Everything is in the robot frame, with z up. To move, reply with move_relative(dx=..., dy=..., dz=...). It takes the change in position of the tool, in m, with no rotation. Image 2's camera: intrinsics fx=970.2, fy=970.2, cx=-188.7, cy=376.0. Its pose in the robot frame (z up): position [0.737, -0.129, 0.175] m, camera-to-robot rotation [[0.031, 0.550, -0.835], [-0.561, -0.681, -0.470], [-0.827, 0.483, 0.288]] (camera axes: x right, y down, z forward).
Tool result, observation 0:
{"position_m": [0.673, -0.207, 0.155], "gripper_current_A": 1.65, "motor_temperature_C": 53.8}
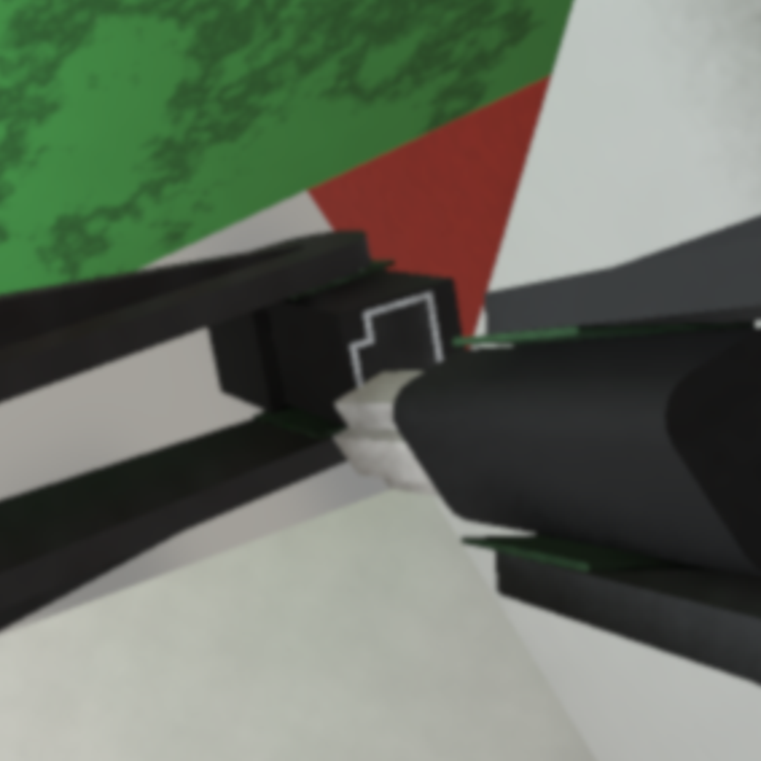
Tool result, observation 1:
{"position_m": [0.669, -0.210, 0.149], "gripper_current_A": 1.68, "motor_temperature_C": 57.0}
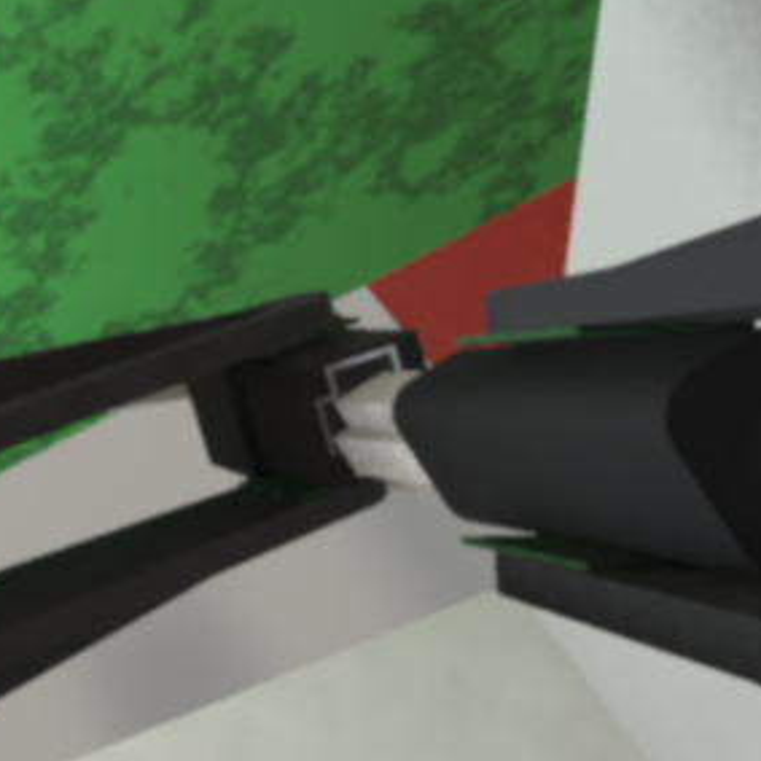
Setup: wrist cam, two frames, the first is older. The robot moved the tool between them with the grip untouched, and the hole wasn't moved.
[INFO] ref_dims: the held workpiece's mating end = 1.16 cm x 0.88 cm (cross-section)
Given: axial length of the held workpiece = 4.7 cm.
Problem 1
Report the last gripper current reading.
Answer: 1.68 A

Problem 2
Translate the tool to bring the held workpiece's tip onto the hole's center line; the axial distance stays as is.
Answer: move_relative(dx=-0.001, dy=0.002, dz=0.000)

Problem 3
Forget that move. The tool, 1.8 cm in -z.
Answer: move_relative(dx=0.000, dy=0.000, dz=-0.018)

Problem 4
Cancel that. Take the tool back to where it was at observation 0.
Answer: move_relative(dx=0.004, dy=0.003, dz=0.006)
